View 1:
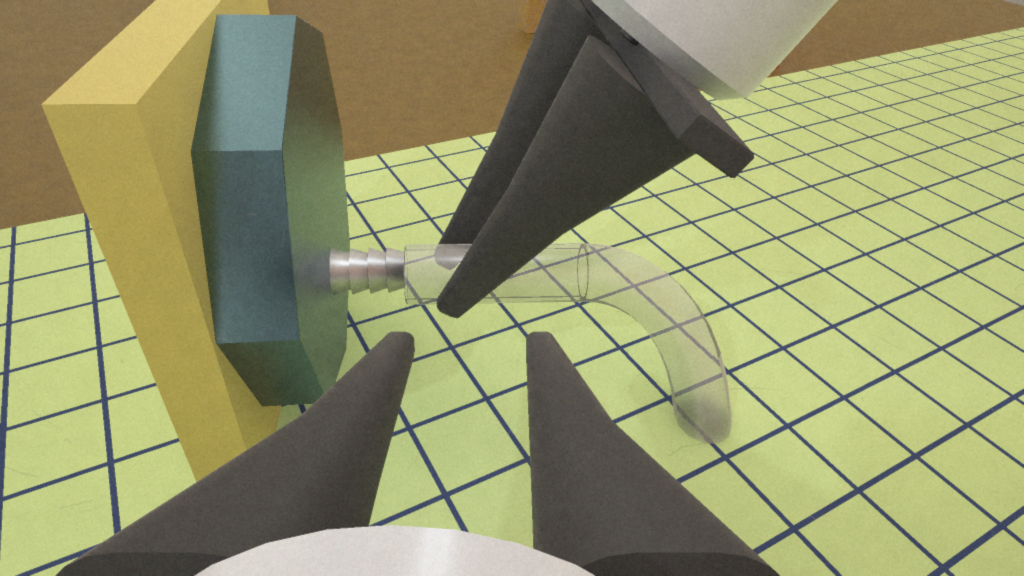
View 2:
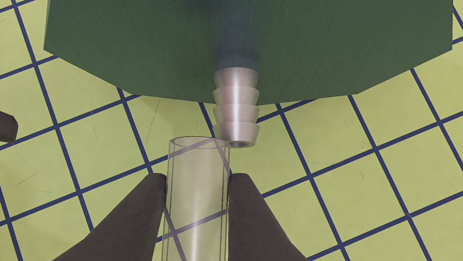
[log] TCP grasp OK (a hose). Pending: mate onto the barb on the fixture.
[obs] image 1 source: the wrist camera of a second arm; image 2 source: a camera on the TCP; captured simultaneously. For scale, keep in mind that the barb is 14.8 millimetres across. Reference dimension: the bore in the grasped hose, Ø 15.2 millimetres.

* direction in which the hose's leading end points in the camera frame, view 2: [0.04, -0.97, 0.23]
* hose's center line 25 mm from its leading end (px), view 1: x=488, y=273
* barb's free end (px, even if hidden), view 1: x=404, y=269
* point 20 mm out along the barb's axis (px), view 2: x=236, y=209
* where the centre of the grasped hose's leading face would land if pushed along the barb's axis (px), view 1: x=403, y=274
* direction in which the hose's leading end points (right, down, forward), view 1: [-1.00, 0.01, -0.09]
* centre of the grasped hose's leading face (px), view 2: x=199, y=142
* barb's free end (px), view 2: x=236, y=144
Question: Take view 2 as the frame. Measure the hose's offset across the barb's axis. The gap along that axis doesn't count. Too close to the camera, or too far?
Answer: Too close.
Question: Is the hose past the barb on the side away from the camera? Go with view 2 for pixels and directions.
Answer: No
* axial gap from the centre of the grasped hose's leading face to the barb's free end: 0.8 mm
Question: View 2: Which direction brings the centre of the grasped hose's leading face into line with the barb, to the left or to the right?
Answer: right
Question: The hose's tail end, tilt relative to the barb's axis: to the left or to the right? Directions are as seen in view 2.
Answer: left
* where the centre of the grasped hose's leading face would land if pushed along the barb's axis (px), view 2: x=199, y=140
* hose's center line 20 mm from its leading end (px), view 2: x=196, y=210
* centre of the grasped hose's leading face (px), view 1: x=405, y=274
